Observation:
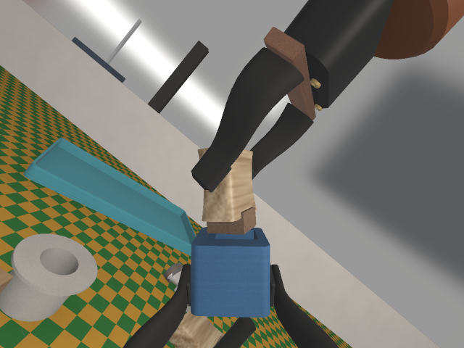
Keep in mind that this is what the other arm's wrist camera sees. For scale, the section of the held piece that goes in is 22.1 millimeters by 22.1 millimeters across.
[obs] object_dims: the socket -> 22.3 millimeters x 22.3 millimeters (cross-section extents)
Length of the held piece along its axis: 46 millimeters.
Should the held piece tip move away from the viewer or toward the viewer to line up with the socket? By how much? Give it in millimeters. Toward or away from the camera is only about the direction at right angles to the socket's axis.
Can't tell exactly from this view: probably between 2.0 mm toward and 9.0 mm away. A closer look or another angle would help.
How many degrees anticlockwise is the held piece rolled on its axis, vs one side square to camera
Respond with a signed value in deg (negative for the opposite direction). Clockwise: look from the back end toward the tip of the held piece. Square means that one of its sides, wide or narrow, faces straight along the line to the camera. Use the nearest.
-23
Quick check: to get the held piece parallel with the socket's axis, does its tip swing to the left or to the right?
Left
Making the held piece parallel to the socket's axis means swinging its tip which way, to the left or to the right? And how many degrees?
Left, 4°
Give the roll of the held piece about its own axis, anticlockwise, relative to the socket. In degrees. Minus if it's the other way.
-21
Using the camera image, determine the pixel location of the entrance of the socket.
(236, 233)
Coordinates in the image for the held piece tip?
(232, 229)
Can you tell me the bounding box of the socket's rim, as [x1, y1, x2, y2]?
[215, 229, 257, 239]
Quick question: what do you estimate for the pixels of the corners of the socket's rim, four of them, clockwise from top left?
(218, 229), (253, 229), (257, 239), (215, 238)
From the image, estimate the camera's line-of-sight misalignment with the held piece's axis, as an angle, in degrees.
77°
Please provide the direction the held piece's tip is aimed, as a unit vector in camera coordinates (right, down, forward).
[0.06, 1.00, -0.01]
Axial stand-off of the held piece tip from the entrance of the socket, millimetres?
2.5 mm
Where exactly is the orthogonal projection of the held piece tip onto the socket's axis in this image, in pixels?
(236, 229)
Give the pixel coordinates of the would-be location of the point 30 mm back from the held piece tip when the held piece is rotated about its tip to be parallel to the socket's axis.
(233, 178)
